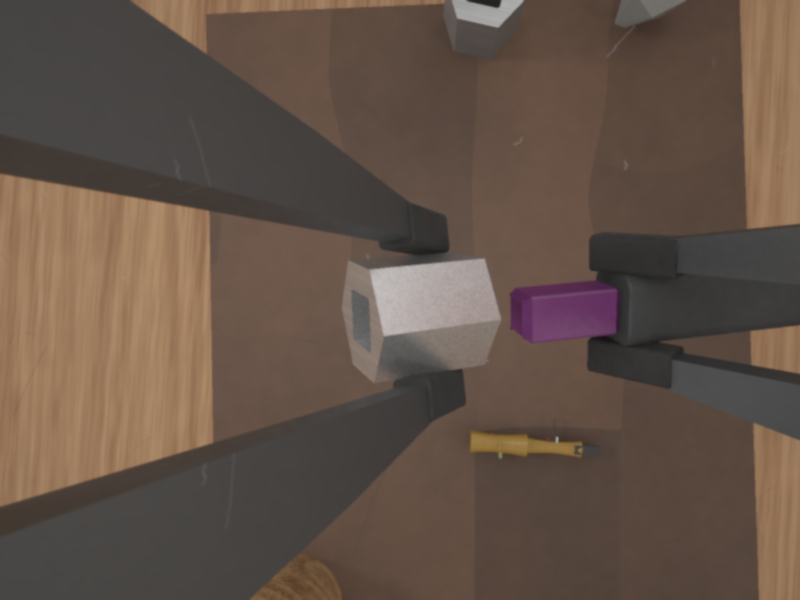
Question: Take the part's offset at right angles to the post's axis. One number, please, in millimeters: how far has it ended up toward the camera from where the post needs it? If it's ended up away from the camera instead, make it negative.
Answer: +5.6 mm
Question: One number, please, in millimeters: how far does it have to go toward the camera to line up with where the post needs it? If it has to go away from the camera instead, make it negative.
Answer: -5.6 mm
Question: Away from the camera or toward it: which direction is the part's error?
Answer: Toward the camera.
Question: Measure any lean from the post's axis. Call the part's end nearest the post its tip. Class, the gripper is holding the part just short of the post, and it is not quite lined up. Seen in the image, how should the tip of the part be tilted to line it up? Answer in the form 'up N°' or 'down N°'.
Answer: down 2°
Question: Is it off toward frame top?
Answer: Yes
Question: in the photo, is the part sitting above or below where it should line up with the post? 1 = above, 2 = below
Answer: 1
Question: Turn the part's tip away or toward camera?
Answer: toward
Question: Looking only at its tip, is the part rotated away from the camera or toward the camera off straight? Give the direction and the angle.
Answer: Away from the camera, 12°
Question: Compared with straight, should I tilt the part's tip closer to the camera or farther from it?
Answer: Closer to the camera.
